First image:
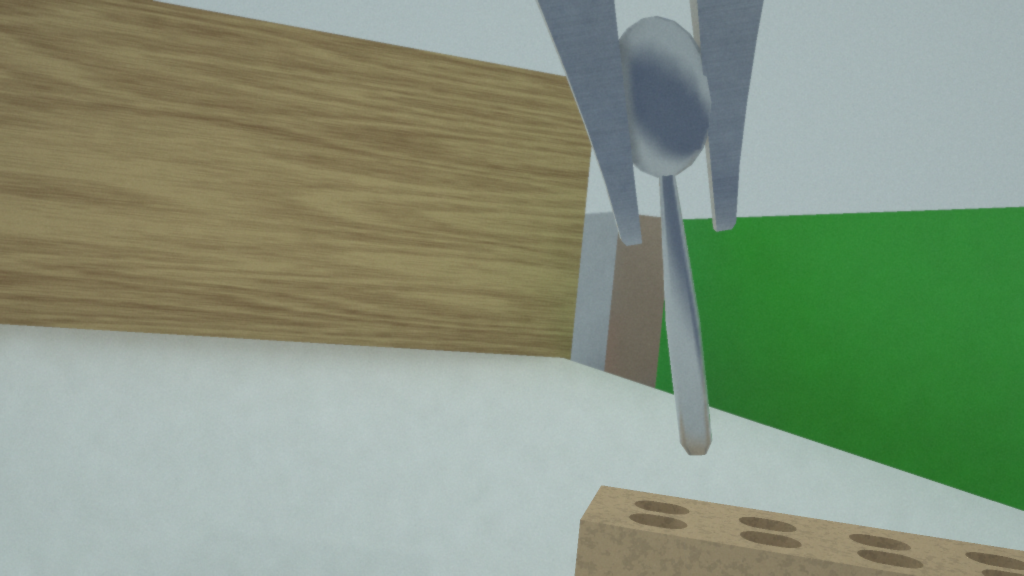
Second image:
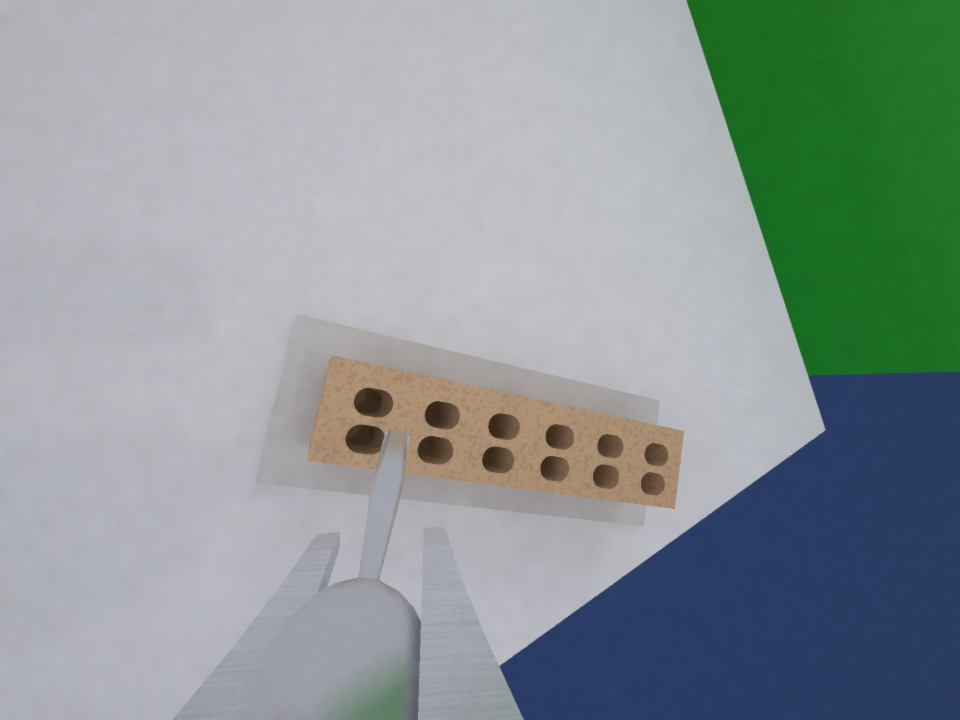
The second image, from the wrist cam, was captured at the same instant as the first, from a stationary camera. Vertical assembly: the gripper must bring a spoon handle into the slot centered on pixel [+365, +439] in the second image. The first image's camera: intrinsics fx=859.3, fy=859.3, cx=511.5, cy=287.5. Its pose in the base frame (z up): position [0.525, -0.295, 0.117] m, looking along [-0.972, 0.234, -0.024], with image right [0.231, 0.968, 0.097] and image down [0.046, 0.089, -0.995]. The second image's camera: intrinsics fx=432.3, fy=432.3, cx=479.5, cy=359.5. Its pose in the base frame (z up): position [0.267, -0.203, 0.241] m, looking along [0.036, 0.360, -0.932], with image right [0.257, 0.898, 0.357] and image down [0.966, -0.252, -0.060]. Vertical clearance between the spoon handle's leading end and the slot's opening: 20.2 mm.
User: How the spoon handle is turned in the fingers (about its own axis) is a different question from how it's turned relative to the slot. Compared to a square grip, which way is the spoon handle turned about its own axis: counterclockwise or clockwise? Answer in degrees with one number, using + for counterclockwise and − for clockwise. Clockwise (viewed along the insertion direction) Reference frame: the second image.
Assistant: -13

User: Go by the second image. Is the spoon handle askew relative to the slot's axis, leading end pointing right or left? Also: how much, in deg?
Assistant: Right, 14 degrees

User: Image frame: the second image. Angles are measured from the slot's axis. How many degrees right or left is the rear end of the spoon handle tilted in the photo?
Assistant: 14° left.

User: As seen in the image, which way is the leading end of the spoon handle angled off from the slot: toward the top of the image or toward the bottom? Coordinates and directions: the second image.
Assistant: top

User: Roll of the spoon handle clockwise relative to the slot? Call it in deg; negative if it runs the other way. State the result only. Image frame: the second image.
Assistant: -1

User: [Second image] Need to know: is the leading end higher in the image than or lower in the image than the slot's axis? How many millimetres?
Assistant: Higher, 4.3 mm

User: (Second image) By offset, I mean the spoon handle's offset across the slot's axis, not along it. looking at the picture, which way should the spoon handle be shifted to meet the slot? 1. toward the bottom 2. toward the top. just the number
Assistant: 1
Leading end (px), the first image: (697, 453)
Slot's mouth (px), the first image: (658, 521)
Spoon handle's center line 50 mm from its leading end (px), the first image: (679, 293)
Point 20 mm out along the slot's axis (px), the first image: (665, 453)
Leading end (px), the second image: (397, 433)
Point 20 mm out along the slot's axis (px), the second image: (371, 445)
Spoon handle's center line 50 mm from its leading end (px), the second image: (384, 498)
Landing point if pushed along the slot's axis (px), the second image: (389, 428)
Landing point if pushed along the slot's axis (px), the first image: (690, 520)

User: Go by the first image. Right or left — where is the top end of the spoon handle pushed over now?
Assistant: It is pushed over to the left.

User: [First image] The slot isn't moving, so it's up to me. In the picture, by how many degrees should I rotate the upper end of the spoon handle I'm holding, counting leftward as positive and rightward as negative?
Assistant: -11°
